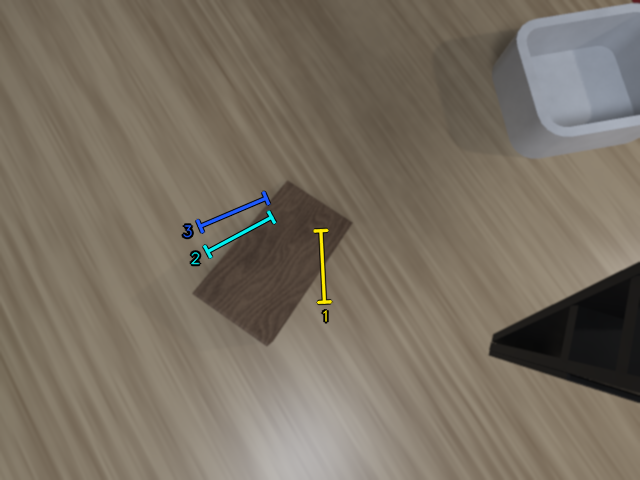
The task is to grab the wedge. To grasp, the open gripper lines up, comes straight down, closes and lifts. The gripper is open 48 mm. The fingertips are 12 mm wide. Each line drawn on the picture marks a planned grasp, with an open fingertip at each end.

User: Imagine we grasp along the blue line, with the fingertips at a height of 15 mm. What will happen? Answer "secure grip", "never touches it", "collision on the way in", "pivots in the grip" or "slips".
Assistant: never touches it
